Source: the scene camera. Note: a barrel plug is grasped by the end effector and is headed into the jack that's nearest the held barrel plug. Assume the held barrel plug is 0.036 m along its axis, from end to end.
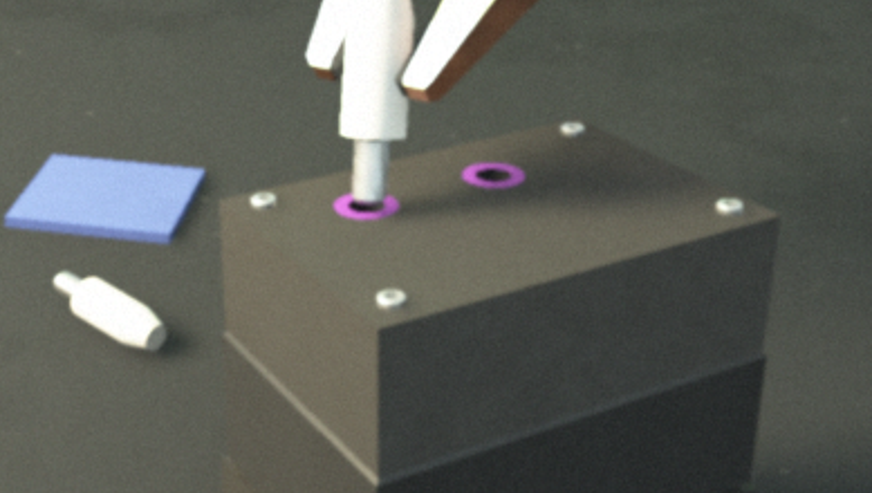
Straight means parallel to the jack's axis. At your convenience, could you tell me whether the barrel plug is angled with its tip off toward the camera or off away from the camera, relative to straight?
Toward

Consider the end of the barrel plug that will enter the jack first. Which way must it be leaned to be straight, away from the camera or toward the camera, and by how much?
Away from the camera, 13°

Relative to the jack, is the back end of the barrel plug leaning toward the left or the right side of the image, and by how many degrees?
Toward the right side, 4 degrees

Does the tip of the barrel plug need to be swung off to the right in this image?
Yes.

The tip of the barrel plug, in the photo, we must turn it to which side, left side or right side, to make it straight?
right

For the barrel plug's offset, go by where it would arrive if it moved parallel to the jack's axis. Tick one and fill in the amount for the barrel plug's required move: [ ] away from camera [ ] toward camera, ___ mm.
Away from camera, 3 mm
